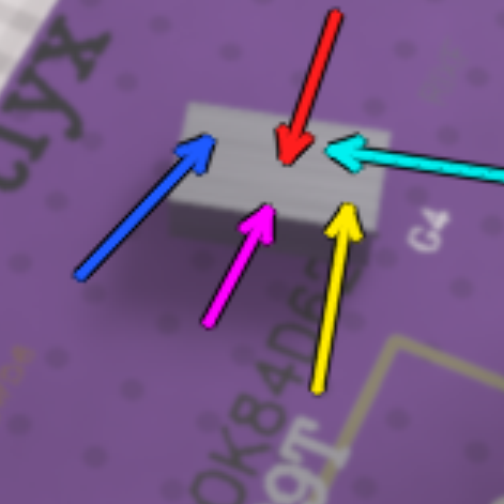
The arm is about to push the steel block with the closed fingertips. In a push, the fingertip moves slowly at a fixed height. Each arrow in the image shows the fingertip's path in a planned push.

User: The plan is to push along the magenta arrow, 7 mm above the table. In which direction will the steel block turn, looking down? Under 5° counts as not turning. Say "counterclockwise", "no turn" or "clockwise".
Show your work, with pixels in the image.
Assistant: The push goes from [208, 323] to [267, 211].
In the image, it goes mostly up.
The center of mass is at [278, 184].
The push's line passes through the center of mass.
Pushing up, through the center of mass, slides it with almost no turn.
Answer: no turn
